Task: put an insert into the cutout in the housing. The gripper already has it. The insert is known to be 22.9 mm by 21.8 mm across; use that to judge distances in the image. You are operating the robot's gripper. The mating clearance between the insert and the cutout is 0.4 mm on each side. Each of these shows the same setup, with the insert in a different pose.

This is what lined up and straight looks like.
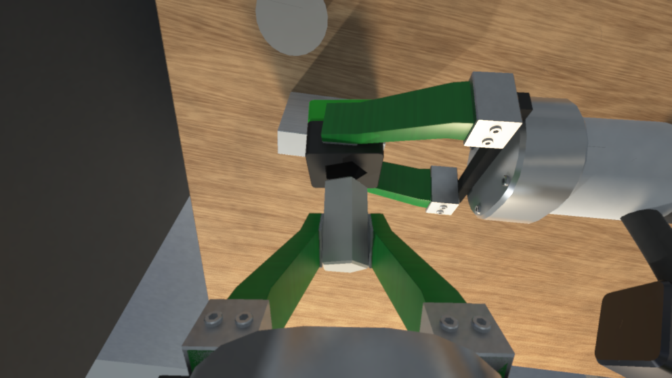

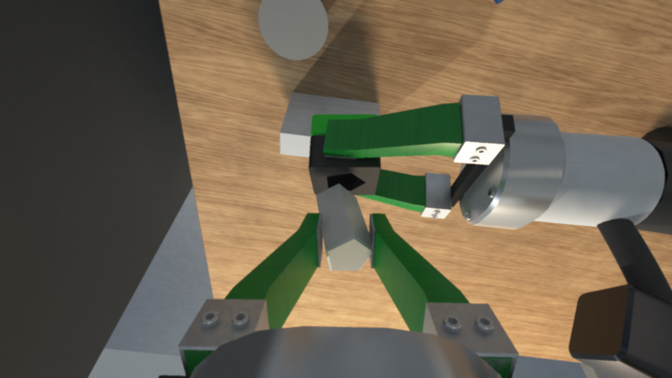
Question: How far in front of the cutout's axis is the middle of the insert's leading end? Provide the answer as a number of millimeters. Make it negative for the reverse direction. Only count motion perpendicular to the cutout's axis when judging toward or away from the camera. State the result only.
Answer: +2

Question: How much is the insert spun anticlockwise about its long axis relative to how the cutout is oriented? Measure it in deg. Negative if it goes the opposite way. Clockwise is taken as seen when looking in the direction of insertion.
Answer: +4

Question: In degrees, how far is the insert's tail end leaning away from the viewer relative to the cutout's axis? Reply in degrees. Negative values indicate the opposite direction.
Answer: -32
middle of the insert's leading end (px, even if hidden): (334, 200)
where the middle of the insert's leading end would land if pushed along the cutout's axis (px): (335, 180)

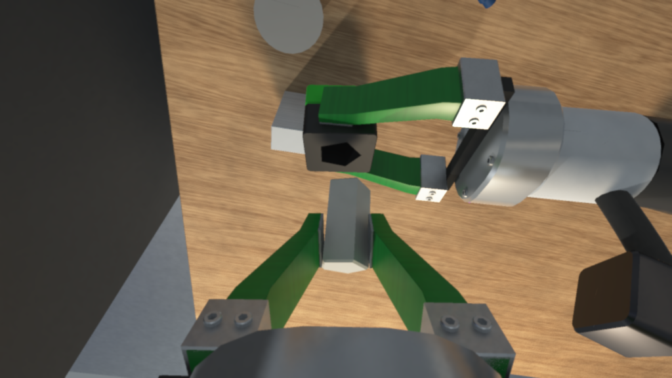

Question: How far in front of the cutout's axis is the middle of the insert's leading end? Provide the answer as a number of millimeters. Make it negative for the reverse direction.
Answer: 0

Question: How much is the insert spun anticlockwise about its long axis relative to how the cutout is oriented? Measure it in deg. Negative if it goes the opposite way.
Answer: -3

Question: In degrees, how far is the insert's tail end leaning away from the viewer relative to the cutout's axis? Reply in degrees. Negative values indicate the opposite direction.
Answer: 0
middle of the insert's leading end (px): (348, 186)
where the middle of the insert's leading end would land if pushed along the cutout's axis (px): (348, 154)

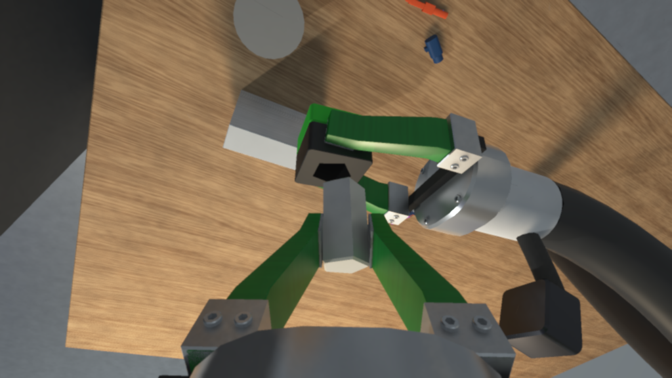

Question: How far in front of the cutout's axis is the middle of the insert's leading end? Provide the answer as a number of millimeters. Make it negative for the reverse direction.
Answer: +14

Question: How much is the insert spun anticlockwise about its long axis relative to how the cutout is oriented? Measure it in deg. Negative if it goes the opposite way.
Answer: +21

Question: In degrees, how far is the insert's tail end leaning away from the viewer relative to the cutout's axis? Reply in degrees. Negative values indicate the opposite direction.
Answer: -2
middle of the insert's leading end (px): (342, 188)
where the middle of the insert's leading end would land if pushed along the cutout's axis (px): (341, 159)
